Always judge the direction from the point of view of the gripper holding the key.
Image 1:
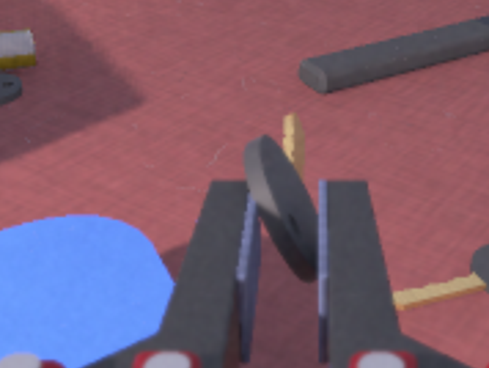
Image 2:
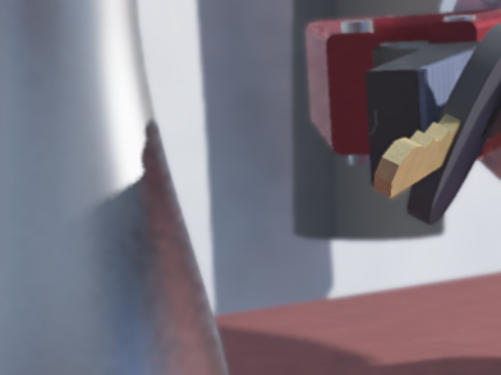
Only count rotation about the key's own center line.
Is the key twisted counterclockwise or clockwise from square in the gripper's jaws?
Counterclockwise
